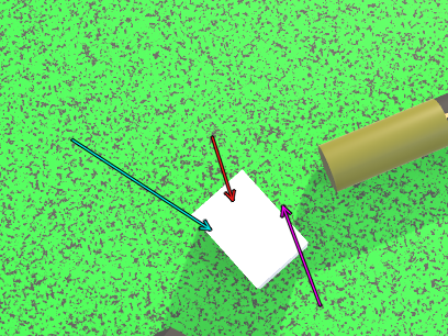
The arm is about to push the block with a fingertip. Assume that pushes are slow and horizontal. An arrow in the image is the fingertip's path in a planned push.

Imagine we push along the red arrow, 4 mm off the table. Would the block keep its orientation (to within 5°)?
Yes
